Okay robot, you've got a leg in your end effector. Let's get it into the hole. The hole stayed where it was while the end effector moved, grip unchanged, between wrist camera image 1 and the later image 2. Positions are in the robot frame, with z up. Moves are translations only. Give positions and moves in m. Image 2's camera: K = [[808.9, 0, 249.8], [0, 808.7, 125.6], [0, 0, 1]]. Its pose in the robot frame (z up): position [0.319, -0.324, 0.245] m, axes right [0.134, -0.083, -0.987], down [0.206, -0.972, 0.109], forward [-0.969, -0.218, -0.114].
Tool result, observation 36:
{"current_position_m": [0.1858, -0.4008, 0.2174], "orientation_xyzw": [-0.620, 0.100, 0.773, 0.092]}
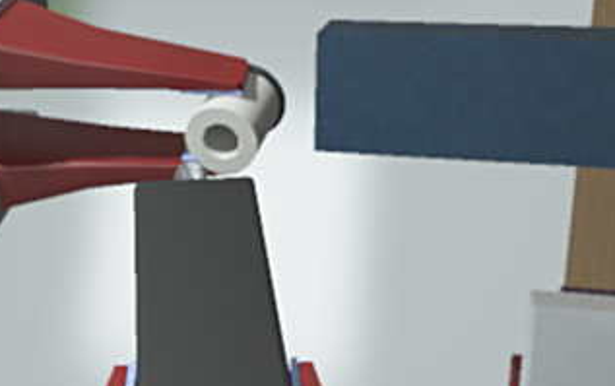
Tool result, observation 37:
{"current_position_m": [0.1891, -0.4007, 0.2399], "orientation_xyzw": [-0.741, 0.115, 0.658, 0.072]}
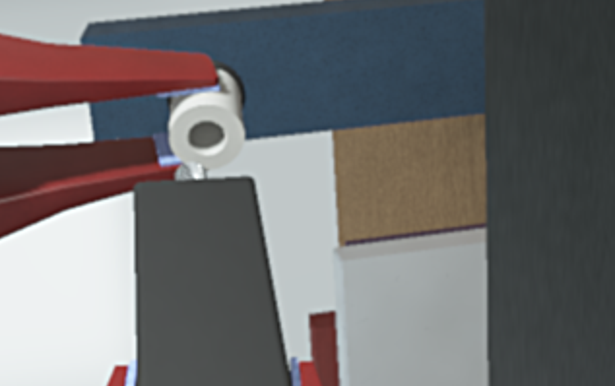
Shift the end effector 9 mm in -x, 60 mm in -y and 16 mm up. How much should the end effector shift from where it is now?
[-0.0090, -0.0600, 0.0160]
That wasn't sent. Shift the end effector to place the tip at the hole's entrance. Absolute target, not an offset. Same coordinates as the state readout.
[0.1796, -0.3940, 0.2345]
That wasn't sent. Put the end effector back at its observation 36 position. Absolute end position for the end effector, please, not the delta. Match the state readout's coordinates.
[0.1858, -0.4008, 0.2174]
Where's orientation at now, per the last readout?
[-0.741, 0.115, 0.658, 0.072]
